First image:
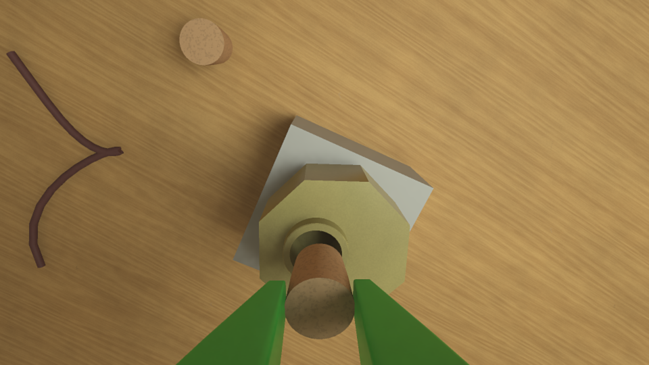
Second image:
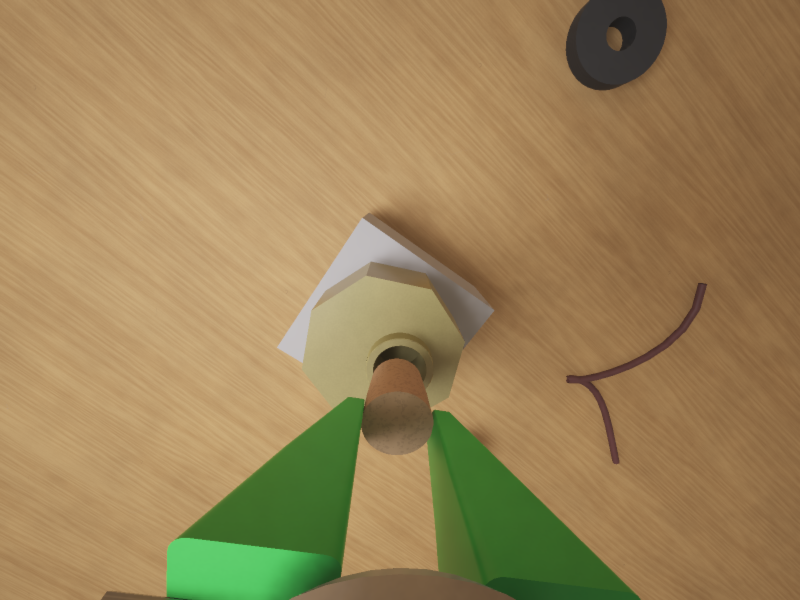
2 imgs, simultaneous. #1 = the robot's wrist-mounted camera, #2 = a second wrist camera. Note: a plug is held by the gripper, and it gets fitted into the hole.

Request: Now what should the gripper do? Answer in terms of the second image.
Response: Move the plug 1.5 mm right. Then guide it straight in.

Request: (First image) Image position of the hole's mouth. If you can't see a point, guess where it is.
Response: [315, 254]

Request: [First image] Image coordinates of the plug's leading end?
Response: [319, 265]

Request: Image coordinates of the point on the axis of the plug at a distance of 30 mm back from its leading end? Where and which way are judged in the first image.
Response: [319, 307]

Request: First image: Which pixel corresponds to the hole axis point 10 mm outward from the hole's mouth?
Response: [315, 265]

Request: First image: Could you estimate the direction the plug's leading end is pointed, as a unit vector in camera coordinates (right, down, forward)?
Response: [-0.02, -0.27, 0.96]

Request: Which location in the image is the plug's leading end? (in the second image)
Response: [396, 381]

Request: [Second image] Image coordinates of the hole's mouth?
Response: [399, 370]

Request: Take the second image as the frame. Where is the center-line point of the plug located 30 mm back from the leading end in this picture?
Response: [397, 422]

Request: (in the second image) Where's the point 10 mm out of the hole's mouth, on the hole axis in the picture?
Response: [400, 381]

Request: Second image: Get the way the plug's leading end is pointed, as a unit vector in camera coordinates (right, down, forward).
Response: [-0.02, -0.27, 0.96]

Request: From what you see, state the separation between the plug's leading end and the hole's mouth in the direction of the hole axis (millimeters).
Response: 10.7 mm

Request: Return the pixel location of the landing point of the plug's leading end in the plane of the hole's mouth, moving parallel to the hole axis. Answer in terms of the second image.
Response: [396, 370]

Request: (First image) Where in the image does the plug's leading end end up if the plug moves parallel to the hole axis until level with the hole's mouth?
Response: [319, 254]
